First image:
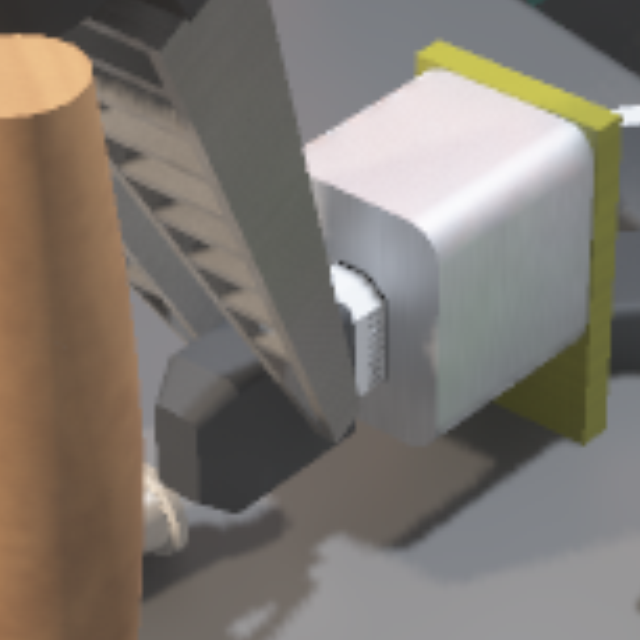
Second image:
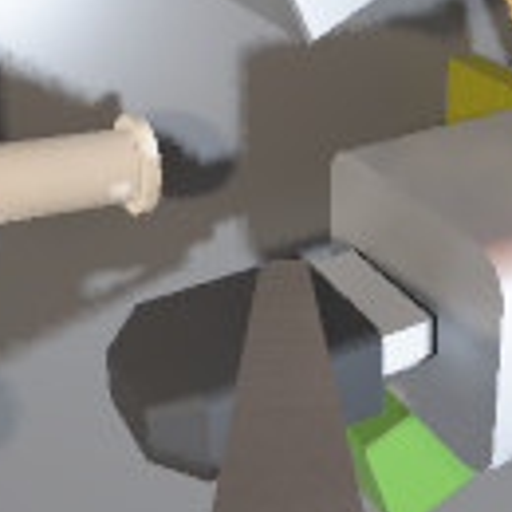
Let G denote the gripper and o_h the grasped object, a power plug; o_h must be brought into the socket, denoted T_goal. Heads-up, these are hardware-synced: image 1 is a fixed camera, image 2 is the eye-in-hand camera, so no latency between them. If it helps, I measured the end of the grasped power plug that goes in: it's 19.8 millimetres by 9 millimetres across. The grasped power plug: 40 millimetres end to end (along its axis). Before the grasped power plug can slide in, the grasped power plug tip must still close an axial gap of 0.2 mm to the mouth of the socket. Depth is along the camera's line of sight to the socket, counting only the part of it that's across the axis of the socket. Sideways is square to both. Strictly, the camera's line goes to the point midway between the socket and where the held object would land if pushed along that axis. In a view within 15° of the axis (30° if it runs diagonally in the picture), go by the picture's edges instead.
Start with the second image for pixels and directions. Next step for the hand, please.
It's lined up and straight, so push it straight in.
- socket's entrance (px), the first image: (362,328)
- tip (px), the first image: (361,329)
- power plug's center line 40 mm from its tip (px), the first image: (177,454)
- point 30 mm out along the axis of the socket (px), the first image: (224,419)
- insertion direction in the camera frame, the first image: [0.73, -0.45, 0.51]
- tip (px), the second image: (391,309)
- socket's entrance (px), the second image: (393,308)
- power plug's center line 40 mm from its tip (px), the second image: (128,404)
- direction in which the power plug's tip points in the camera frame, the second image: [0.88, -0.18, 0.44]
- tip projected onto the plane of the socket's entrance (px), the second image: (393,308)
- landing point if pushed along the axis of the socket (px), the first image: (362,328)
